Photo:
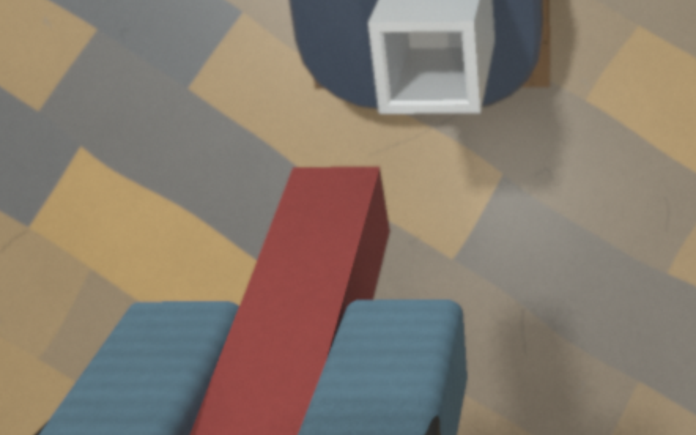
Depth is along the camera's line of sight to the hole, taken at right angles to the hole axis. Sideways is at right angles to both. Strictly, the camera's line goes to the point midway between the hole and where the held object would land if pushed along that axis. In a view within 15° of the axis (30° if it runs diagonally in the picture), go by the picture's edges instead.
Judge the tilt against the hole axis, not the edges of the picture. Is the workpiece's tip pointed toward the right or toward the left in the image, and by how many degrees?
Toward the left, 2°
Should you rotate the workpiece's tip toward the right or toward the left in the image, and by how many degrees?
Toward the right, 2°
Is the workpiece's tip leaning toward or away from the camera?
It's leaning toward the camera.
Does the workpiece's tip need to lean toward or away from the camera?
It needs to lean away from the camera.
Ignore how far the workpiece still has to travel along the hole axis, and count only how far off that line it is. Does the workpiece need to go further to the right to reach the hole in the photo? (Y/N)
Y
